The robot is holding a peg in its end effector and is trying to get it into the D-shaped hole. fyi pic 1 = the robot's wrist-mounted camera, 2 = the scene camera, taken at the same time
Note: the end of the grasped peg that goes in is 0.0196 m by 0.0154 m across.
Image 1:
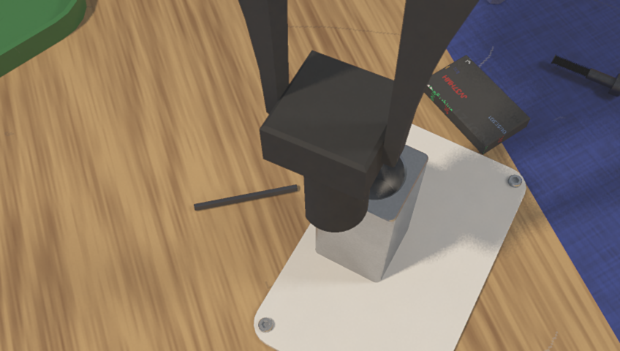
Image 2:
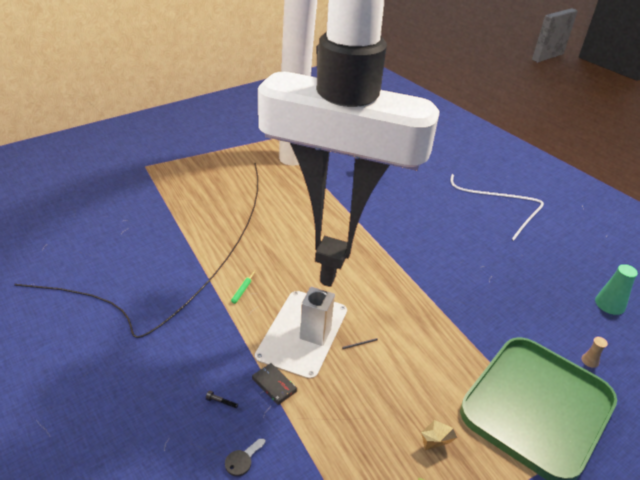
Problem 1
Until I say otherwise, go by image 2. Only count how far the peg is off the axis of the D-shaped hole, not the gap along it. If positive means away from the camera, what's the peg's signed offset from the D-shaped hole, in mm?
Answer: +18.6 mm

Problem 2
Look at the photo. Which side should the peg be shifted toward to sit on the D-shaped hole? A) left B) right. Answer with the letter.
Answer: A

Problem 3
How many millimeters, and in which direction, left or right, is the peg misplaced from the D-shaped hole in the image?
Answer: 8.9 mm, right

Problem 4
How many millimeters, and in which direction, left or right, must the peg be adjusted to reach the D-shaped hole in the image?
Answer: 8.9 mm, left

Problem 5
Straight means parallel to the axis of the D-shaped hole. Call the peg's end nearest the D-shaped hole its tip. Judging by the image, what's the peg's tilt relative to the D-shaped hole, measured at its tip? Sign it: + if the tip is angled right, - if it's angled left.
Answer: -2°

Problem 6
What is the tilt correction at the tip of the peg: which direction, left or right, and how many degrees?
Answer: Right, 2°

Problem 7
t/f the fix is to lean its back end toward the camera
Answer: false

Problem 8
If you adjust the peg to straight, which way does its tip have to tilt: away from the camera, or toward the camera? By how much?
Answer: Toward the camera, 3 degrees

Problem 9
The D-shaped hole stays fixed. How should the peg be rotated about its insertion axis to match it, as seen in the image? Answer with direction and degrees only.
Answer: clockwise 2 degrees

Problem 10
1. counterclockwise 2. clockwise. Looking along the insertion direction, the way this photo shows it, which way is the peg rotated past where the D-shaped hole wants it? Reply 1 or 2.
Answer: 1
